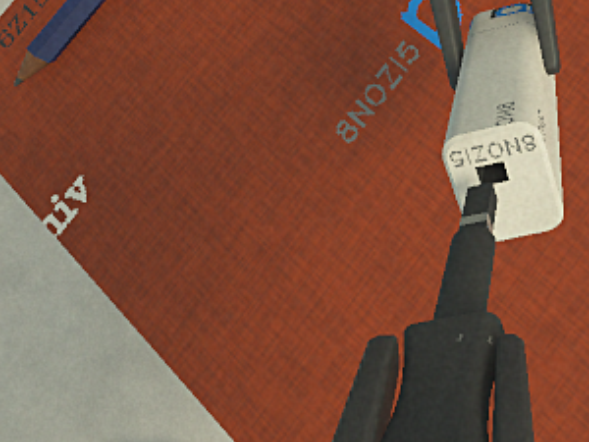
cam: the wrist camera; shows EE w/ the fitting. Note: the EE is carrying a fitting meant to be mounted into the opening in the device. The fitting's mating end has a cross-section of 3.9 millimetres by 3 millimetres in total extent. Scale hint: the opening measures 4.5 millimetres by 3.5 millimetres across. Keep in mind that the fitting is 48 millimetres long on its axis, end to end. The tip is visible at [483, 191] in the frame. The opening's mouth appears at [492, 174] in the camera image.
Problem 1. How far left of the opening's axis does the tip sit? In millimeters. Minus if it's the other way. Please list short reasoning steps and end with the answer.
Tip at [483, 191], opening at [492, 174]
Gap along the axis ≈ 5.4 mm
Pushed straight in, it lands at [485, 172]
Its miss has a component of 7.2 px left
Scale that way ≈ 6.24 px/mm
Offset = 7.2 / 6.24 = 1.2 mm
Final answer: 1.2
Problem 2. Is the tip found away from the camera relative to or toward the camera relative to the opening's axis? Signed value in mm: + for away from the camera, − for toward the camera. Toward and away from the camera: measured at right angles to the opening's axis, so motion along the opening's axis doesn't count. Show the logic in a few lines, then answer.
Tip at [483, 191], opening at [492, 174]
Gap along the axis ≈ 5.4 mm
Pushed straight in, it lands at [485, 172]
Its miss has a component of 1.4 px toward the camera
Scale that way ≈ 5.38 px/mm
Offset = 1.4 / 5.38 = 0.3 mm
Final answer: -0.3
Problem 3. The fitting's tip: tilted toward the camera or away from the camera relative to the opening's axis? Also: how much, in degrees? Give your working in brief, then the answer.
If it were straight, the fitting would be seen about 34° from end-on
It's seen about 33° from end-on
Its tail end leans 34 - 33 = 1° toward the camera, so its tip points away from the camera
Final answer: Away, 1°
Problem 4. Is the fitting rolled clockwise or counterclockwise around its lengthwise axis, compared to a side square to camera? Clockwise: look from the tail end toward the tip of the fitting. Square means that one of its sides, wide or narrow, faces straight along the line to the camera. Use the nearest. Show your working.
Across its tip, its midline runs from [472, 193] to [493, 189]
Square to the camera, that would run from [472, 189] to [493, 193]
So it's rolled about 25° counterclockwise
Final answer: Counterclockwise
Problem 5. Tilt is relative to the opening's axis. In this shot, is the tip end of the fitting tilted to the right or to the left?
It's tilted to the right.
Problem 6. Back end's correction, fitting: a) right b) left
a
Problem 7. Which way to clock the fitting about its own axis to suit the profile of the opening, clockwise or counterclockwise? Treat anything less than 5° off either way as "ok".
ok
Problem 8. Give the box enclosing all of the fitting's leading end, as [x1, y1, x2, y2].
[470, 182, 495, 200]
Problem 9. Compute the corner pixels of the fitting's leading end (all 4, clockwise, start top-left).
[470, 186], [491, 182], [495, 196], [475, 200]
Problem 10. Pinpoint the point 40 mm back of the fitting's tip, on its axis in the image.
[442, 407]
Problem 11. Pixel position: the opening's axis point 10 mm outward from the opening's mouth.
[488, 211]
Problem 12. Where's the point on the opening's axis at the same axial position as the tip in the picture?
[490, 193]
